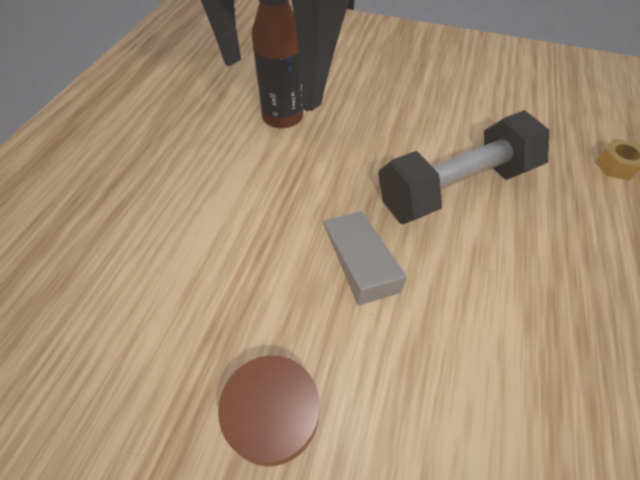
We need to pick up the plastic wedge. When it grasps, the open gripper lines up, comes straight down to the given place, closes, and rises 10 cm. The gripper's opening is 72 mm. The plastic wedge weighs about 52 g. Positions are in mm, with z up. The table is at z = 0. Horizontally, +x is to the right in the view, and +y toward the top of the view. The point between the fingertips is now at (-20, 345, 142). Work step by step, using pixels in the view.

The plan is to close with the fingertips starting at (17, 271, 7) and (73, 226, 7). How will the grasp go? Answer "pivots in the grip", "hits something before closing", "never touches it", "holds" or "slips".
Open fingertips: (320, 273) and (390, 321)
Their height above the table: 7 mm
Way in: clear.
The fingers overlap it by 20 mm from their tips.
They meet a corner or a slope.
That's too steep for friction to hold.
Answer: slips
